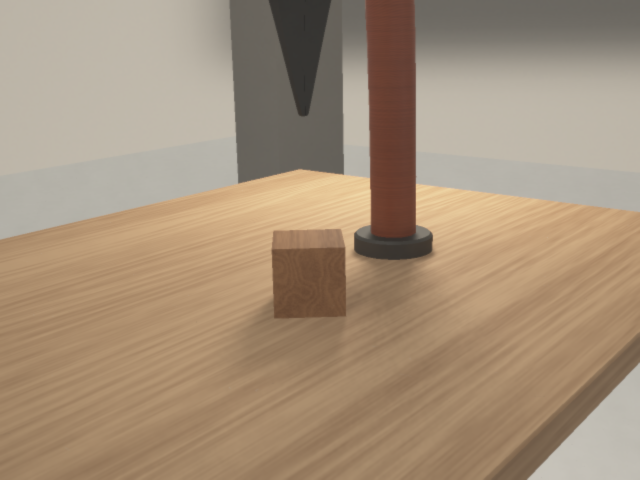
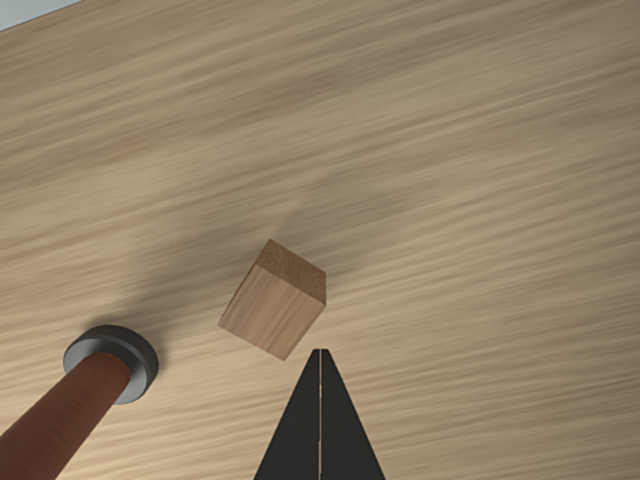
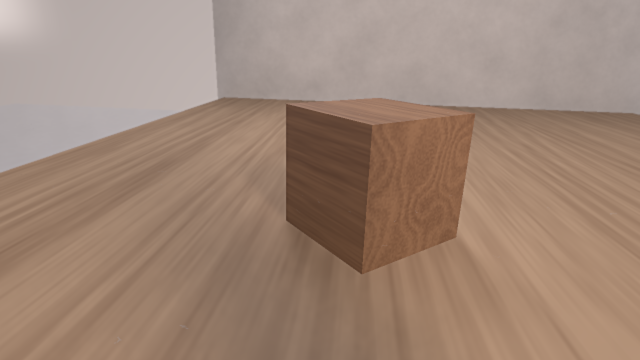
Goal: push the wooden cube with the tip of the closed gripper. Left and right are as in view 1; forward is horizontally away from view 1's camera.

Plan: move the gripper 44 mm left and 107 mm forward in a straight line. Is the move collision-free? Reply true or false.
true
